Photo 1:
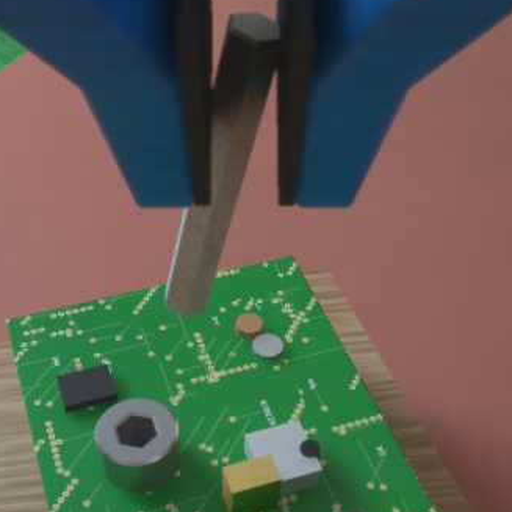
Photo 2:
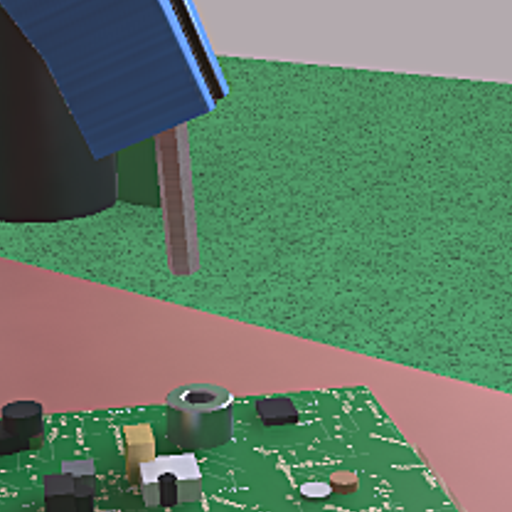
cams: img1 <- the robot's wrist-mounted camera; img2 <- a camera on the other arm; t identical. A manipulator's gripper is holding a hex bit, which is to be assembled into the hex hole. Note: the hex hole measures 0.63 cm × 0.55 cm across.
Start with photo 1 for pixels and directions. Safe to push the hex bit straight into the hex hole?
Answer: No. Swing the hex bit's rear end 12° to the left and 3° further from the camera, pivoting on its tip. Twist it 19° anticlockwise, as seen from its rear end. Move the hex bit 8 mm to the left and 2 mm further from the camera. Then push it straight in.
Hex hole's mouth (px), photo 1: (136, 429)
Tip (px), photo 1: (184, 302)
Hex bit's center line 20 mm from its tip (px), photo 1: (220, 167)
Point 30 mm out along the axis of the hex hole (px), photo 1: (114, 279)
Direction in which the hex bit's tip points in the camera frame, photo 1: [-0.24, 0.58, 0.78]
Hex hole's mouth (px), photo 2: (199, 396)
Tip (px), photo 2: (184, 269)
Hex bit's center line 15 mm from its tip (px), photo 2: (176, 190)
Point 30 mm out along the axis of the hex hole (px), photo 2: (195, 238)
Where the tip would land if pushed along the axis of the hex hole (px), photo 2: (188, 414)
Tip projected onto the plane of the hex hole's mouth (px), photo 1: (191, 432)
